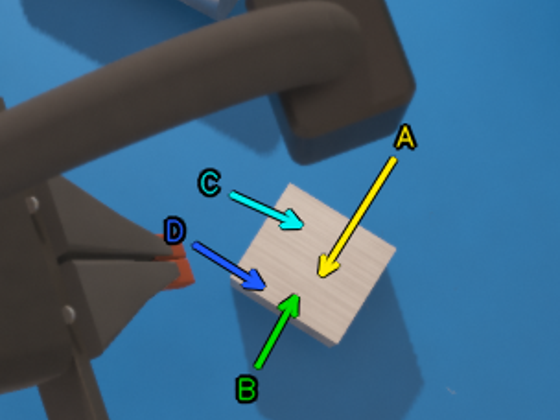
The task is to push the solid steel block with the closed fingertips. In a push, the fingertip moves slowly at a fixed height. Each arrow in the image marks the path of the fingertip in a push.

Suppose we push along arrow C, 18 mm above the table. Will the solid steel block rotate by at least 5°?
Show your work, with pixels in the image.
The push goes from (232, 194) to (299, 225).
In the image, it goes mostly right.
The center of mass is at (310, 267).
The push's line passes above the center of mass.
Pushing right, above the center of mass, turns it clockwise.
Answer: Yes.
